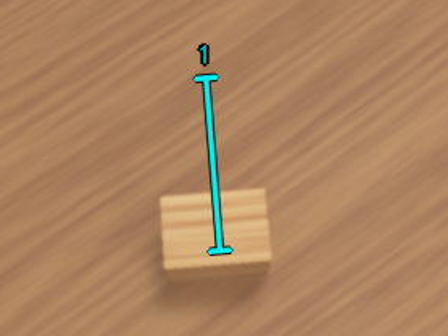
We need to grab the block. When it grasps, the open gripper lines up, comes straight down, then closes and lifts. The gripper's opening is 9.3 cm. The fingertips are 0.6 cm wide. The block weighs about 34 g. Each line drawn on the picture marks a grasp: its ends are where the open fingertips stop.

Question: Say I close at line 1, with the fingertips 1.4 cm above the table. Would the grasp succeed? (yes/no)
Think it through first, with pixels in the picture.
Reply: Open fingertips: [206, 78] and [220, 250]
Way in: a finger hits the block at [212, 239].
Answer: no
